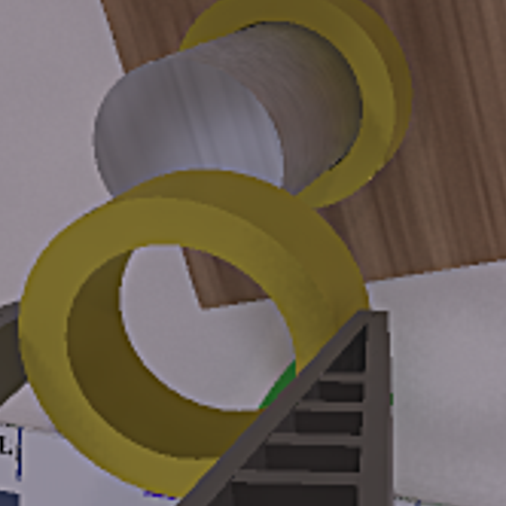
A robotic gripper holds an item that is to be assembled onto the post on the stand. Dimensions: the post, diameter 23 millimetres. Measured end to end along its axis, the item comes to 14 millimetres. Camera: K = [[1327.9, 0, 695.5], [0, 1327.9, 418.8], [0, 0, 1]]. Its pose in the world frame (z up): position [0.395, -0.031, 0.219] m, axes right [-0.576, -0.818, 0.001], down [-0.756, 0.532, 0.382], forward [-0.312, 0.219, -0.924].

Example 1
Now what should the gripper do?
Move the item 8.8 mm left and 14.2 mm up in the image. Then slide it straight on.

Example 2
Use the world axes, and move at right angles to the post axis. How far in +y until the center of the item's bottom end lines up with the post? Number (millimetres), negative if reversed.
-1.0

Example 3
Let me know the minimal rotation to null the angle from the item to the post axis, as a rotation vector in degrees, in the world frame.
[0, 0, 0]

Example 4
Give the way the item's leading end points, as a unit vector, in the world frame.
[0.00, 0.00, -1.00]
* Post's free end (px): (188, 155)
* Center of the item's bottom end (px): (225, 314)
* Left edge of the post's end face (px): (94, 155)
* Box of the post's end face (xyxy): [93, 59, 282, 246]
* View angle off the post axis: 23°
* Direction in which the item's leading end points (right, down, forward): [0.00, -0.38, 0.92]
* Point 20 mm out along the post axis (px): (123, 192)
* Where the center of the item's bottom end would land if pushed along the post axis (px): (274, 268)
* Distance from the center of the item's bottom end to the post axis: 16.7 mm
